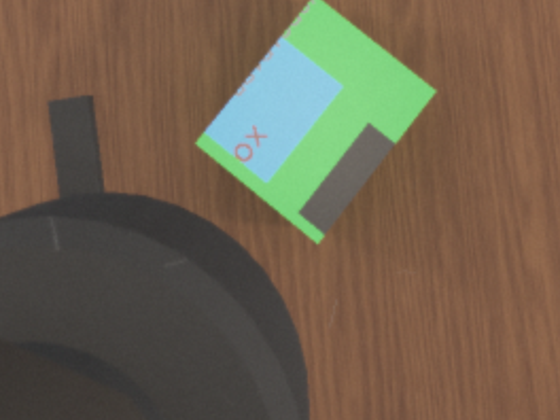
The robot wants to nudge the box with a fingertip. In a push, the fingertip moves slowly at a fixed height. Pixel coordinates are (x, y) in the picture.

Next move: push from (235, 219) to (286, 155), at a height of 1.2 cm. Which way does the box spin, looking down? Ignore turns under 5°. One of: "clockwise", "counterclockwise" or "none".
none
